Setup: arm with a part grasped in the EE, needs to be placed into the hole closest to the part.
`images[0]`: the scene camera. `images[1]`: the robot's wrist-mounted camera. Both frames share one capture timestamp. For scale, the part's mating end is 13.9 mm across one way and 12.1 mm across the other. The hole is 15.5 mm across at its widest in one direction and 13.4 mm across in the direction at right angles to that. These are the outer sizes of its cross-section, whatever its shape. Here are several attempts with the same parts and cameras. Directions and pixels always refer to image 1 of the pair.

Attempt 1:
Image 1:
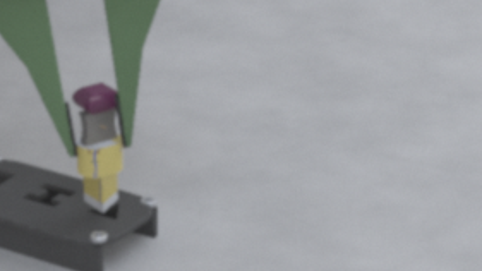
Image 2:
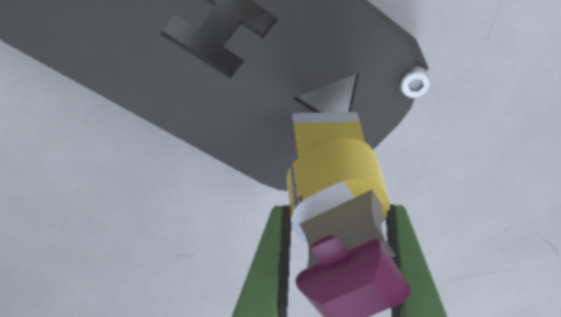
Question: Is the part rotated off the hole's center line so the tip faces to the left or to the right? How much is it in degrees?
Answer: 0°
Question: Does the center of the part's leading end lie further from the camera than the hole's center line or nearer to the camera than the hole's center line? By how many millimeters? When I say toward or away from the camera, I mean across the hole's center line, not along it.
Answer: Nearer, 3.3 mm
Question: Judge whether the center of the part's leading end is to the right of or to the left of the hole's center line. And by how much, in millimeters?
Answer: Left, 2.2 mm
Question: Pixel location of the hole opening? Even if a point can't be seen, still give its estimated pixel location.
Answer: (107, 211)
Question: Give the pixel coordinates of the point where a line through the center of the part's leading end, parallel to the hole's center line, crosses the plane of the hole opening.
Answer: (102, 215)

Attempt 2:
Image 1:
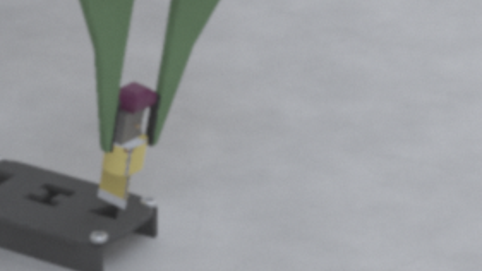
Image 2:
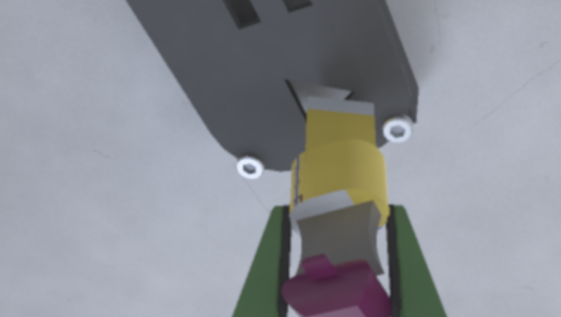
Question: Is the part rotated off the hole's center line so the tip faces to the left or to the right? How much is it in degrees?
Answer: Left, 10°
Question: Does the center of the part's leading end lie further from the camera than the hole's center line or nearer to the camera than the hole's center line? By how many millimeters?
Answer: Further, 2.9 mm
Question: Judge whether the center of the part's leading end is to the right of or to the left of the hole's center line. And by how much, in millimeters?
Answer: Right, 4.1 mm
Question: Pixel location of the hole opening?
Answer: (107, 211)
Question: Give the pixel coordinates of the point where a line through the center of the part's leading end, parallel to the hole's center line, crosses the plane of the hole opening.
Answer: (117, 208)

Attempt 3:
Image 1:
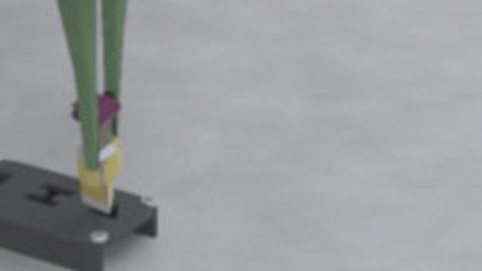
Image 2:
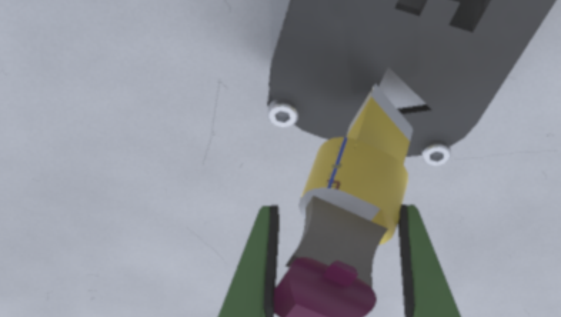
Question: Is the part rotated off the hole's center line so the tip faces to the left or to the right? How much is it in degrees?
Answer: Right, 1°
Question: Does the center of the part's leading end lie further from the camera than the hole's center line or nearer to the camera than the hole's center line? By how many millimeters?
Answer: Nearer, 2.8 mm
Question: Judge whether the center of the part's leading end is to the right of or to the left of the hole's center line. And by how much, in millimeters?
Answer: Left, 2.2 mm
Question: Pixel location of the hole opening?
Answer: (107, 211)
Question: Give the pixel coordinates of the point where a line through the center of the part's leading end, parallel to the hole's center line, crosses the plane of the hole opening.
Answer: (102, 214)

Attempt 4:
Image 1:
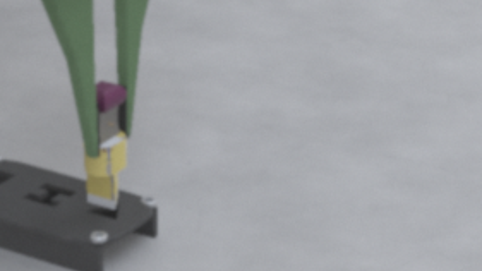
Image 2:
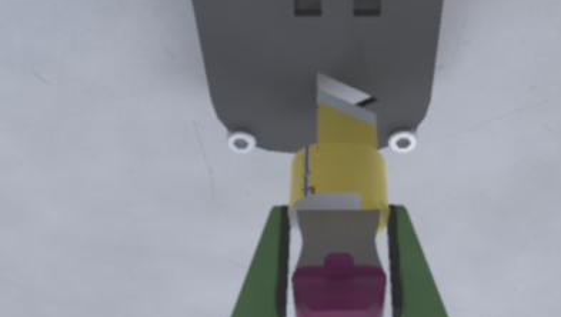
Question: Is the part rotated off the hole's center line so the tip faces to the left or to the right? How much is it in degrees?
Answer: 0°
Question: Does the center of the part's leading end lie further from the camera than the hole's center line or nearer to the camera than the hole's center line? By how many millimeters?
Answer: 0.0 mm
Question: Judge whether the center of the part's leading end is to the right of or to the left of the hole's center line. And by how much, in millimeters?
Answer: 0.0 mm
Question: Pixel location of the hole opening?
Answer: (107, 211)
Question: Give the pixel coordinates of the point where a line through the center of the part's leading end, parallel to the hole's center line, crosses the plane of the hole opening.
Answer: (107, 211)
